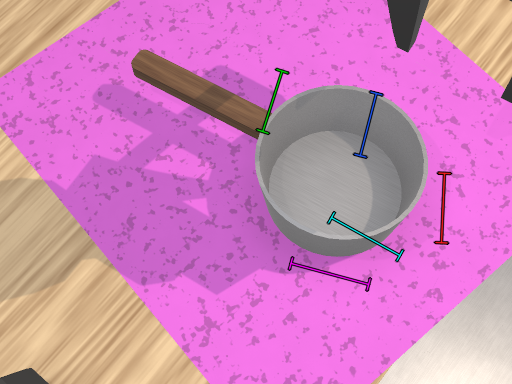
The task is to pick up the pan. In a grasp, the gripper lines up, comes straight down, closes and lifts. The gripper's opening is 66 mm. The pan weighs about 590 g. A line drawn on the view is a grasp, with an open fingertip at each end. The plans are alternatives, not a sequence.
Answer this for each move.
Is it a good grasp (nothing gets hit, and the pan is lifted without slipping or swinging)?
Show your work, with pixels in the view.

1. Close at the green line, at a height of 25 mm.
Open fingertips: (262, 131) and (282, 71)
Way in: a finger hits the pan at (268, 113).
Answer: No

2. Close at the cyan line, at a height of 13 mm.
Open fingertips: (331, 217) and (399, 255)
Way in: clear.
The fingers overlap it by 50 mm from their tips.
Width at the pads: 19 mm
Once gripped, the pads press on it about 20° from head-on.
Weight: about 590 g
Center of mass: (328, 174), 73 mm horizontally from the middle of where it's gripped
That's more twist than the pads can resist.
Answer: No
